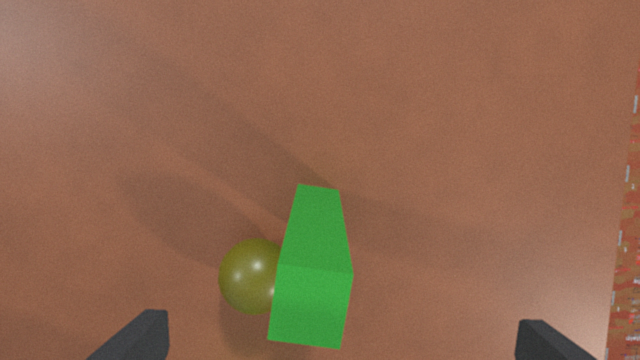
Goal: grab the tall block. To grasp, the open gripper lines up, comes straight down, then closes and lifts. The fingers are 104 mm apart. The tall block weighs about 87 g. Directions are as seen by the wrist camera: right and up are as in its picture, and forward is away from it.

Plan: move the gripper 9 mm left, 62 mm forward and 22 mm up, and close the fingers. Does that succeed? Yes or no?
Yes

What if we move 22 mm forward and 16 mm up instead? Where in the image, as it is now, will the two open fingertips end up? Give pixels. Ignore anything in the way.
(192, 258) and (486, 266)
